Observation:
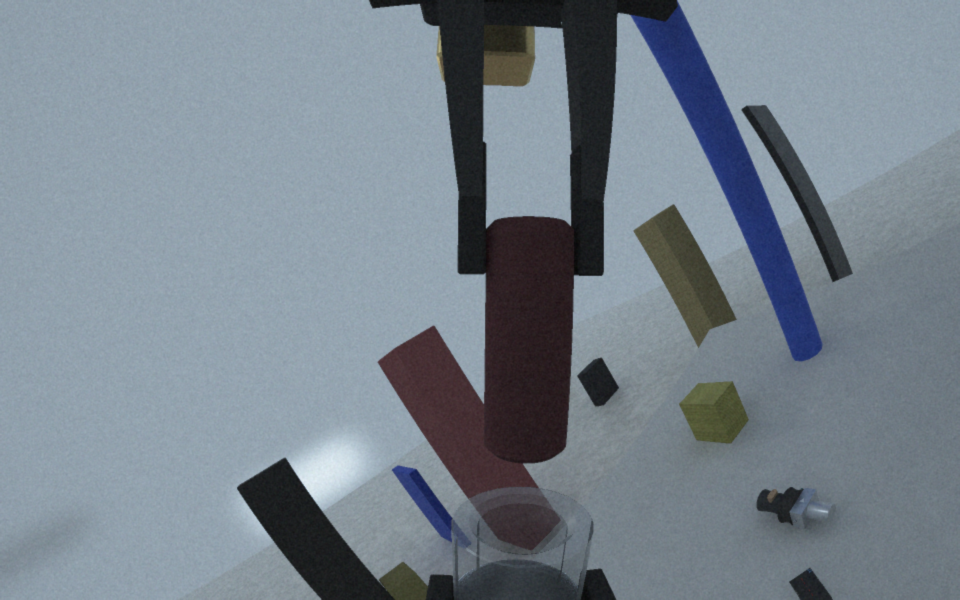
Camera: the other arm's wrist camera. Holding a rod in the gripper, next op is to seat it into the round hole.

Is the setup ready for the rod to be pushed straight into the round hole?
Not yet. Move the rod 0.6 mm to the right and 13.7 mm toward the viewer. Then slide it straight in.
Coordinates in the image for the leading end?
[524, 448]
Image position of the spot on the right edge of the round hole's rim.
[568, 521]
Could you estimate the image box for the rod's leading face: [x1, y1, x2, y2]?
[491, 436, 558, 463]
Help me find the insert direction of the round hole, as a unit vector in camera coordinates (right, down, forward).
[-0.01, 1.00, 0.07]
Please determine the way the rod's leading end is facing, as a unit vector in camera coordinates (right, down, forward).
[-0.01, 1.00, 0.05]
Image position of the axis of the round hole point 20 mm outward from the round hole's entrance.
[527, 453]
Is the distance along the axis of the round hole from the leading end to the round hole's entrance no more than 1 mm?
no
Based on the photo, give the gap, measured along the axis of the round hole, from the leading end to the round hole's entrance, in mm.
14.6
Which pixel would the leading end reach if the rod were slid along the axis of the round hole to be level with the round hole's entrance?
[522, 493]
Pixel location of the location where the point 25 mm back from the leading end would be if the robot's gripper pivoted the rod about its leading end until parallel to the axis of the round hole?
[528, 360]
